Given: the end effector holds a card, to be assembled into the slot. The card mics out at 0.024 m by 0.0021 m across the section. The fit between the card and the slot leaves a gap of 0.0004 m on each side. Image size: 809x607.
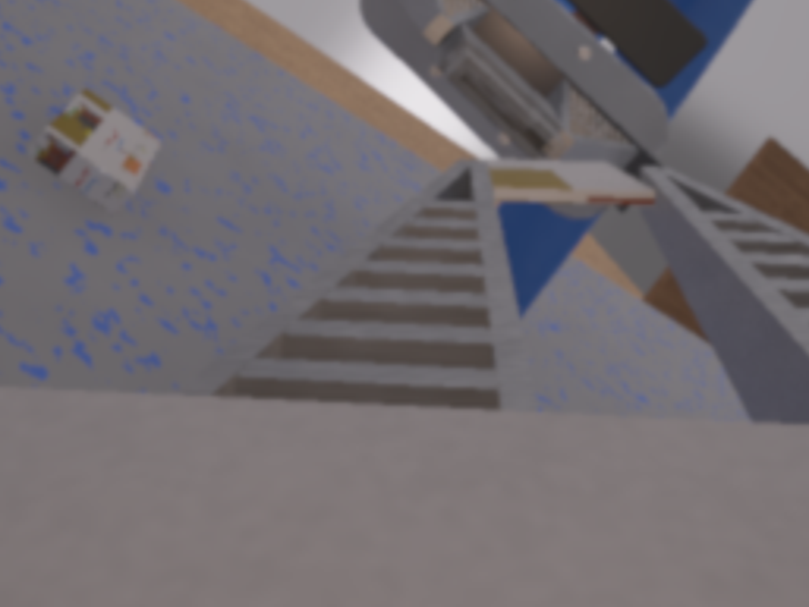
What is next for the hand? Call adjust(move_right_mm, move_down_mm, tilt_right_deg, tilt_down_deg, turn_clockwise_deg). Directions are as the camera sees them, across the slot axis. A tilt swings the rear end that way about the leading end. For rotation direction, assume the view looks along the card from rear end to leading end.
adjust(-3.9, -3.2, -2, 8, 41)

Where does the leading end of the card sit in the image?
(540, 166)

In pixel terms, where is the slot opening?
(506, 113)

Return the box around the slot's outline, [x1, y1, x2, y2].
[459, 69, 552, 157]

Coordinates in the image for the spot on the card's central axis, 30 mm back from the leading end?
(572, 193)

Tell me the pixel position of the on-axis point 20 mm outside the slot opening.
(514, 135)

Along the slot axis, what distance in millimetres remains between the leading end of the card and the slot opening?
Can't tell exactly from nearly end-on: roughly 23 to 44 mm. A side view would help.

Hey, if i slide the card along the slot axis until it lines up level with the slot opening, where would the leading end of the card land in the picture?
(524, 128)
